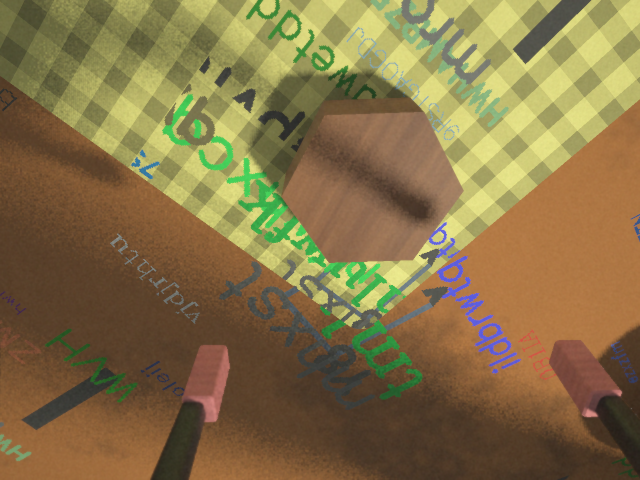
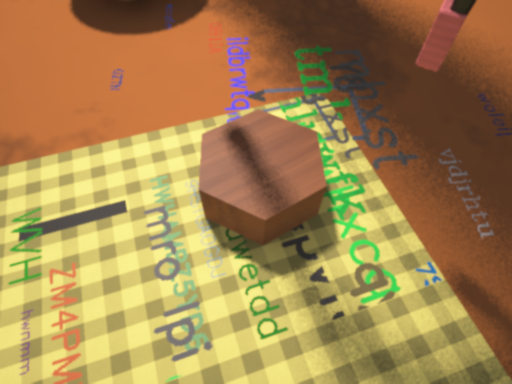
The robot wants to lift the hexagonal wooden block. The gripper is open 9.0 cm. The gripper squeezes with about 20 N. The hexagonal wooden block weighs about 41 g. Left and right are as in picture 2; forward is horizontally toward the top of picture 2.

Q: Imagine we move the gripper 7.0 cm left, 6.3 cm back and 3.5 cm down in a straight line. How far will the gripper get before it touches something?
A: All the way
